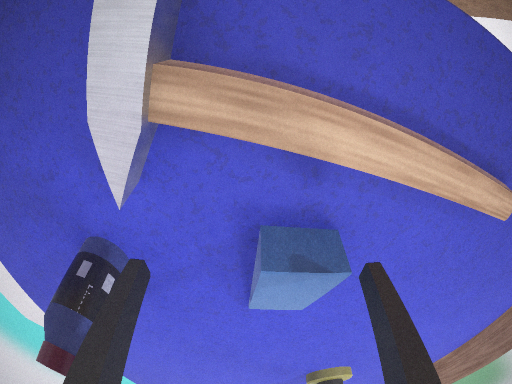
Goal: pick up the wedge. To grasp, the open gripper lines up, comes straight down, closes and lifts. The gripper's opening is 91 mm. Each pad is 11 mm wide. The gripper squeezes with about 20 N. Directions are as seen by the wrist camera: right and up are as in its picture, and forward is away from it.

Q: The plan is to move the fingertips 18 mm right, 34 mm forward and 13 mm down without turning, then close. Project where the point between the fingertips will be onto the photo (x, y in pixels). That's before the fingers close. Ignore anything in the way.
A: [287, 273]

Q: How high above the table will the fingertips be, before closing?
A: 19 mm

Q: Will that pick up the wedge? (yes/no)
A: yes

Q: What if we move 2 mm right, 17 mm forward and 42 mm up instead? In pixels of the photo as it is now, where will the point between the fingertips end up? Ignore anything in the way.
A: [259, 170]

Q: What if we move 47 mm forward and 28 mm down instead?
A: [255, 290]
